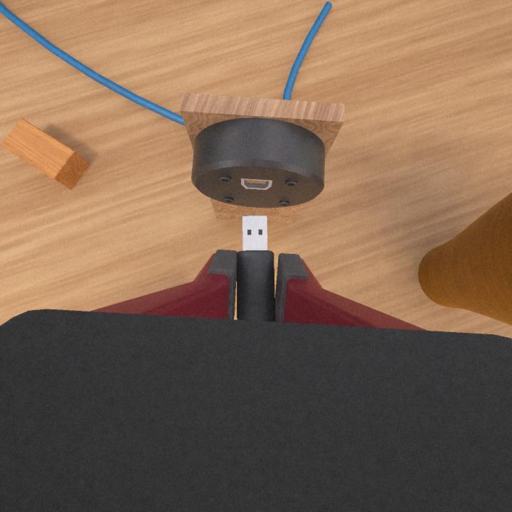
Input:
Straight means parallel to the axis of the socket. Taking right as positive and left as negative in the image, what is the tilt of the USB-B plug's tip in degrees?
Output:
-4°
